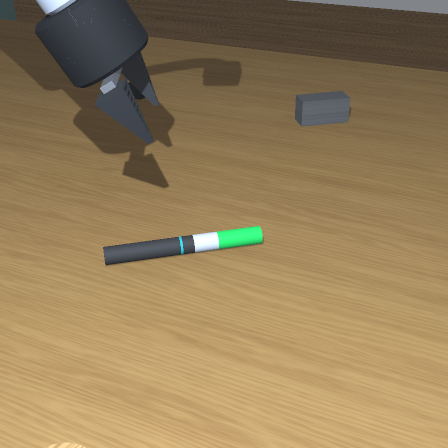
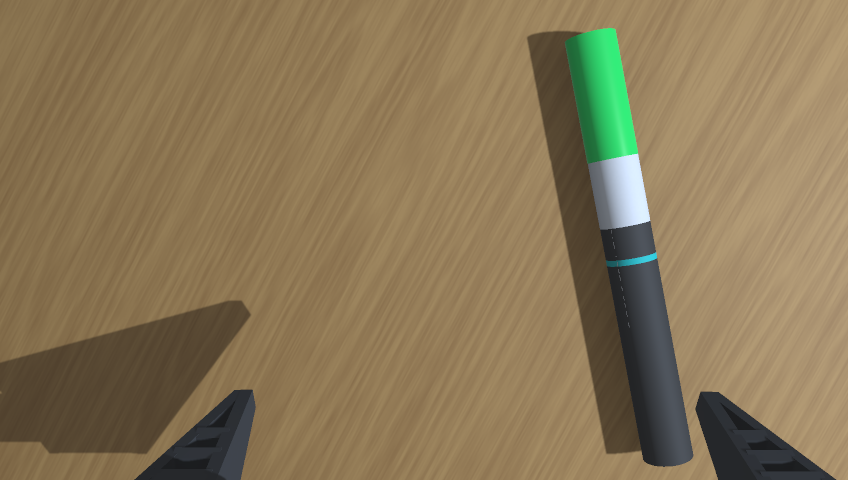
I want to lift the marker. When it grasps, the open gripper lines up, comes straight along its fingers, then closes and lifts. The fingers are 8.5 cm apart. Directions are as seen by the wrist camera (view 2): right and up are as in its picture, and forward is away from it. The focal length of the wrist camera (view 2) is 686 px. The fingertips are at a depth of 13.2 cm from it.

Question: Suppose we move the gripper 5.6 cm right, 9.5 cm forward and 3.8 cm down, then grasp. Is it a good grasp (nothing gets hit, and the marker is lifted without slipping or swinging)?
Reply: Yes

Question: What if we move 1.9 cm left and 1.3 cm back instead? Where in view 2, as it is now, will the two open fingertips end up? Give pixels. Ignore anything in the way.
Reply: (124, 415) and (614, 417)

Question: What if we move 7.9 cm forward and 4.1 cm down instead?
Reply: (318, 472) and (594, 473)

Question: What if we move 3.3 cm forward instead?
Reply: (288, 366) and (642, 367)
